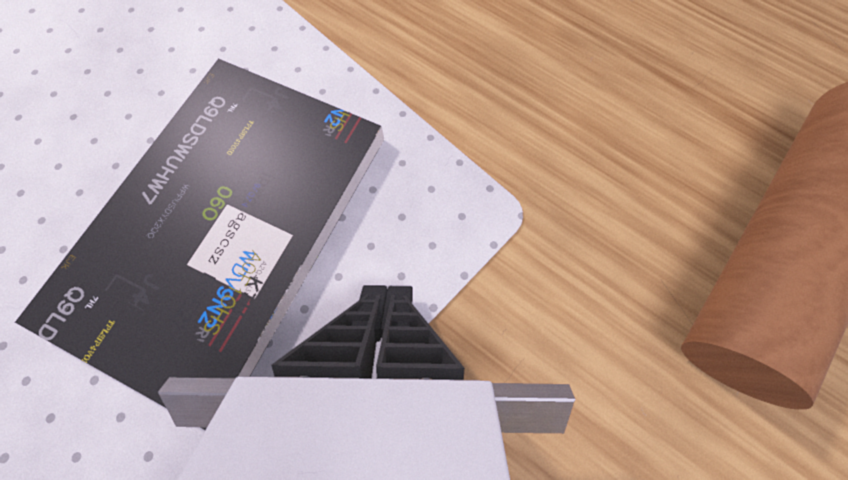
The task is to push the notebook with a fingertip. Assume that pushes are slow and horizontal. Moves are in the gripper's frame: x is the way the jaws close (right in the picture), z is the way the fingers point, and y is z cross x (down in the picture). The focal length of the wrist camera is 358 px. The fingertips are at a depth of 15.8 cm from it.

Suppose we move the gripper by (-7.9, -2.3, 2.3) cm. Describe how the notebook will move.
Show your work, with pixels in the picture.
The push goes from (388, 291) to (221, 220).
In the picture, it goes mostly left.
The center of mass is at (220, 220).
The push's line passes through the center of mass.
Pushing left, through the center of mass, slides it with almost no turn.
Answer: It slides along with almost no turn.
